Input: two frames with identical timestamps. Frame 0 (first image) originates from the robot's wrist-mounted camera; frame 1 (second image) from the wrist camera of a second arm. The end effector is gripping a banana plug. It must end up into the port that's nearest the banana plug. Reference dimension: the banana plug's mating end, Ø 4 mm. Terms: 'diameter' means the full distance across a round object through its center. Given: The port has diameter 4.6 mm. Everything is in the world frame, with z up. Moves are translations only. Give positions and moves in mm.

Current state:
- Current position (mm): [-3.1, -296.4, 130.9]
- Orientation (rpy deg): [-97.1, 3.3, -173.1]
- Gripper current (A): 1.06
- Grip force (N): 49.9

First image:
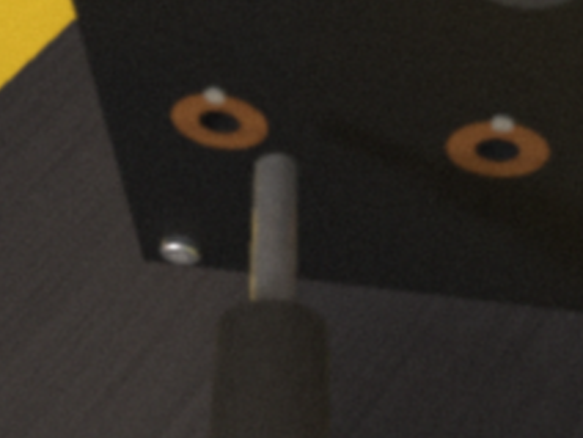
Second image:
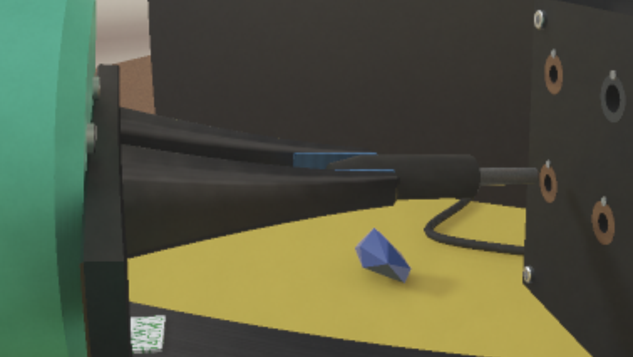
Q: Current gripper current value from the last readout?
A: 1.06 A
